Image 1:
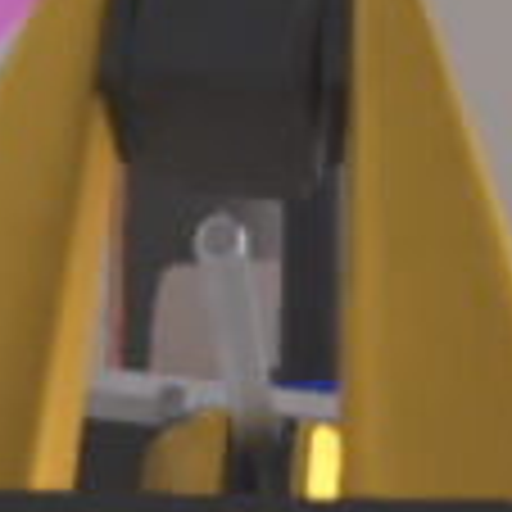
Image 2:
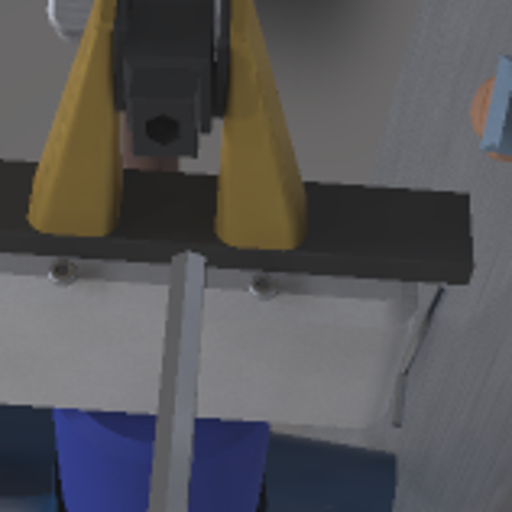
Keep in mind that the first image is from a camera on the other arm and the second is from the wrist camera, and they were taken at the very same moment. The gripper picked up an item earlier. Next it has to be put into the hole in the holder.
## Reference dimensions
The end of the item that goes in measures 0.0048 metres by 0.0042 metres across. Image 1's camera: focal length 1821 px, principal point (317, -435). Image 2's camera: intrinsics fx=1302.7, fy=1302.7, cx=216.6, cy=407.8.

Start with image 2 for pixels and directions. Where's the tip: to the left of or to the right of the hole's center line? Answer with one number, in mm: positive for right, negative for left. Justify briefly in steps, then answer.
Tip at (189, 261), hole at (163, 130)
Gap along the axis ≈ 28.0 mm
Pushed straight in, it lands at (202, 123)
Its miss has a component of 38.6 px right
Scale that way ≈ 7.18 px/mm
Offset = 38.6 / 7.18 = 5.4 mm
So: +5.4
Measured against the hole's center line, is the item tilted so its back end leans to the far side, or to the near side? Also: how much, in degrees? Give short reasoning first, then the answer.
Tip at (189, 261)
30 mm back along its center line: (172, 465)
If it were straight, that would be at (171, 447)
The difference has a component of 19.5 px to the far side
At about 5.6 px/mm, that's 19.5 / 5.6 = 3.5 mm
Its back end leans asin(3.5 / 30) = 7° that way, so its tip points to the near side
So: 7° to the far side
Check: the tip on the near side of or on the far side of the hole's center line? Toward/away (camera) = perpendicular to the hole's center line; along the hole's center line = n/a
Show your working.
Image 2: tip at (189, 261), hole at (163, 130)
Image 1: tip at (220, 237), hole at (254, 136)
Let g be the gap along the axis, d the offset away from image 2's camera, and s the offset to the right in image 2
s ≈ 5.4 mm
In image 2 it looks 15.5 mm out along the axis: 0.61 g + 0.79 d - 0.02 s = 15.5
In image 1 it looks 7.9 mm out along the axis: 0.38 g + 0.91 d - 0.18 s = 7.9
Solving: g = 28.2 mm, d = -2.0 mm
So: Near side
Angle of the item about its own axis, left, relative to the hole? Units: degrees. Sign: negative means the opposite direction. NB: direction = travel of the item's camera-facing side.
+2
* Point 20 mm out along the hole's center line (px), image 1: (273, 225)
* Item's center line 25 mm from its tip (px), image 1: (241, 352)
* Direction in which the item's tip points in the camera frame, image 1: [-0.04, -0.72, -0.70]
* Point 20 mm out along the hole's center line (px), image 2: (151, 225)
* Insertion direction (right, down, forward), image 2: [0.05, -0.76, 0.65]
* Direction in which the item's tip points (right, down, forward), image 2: [0.05, -0.83, 0.56]
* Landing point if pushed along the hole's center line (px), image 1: (186, 115)
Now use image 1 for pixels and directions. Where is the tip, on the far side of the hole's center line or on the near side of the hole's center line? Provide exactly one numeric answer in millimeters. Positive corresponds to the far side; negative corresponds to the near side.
+3.1
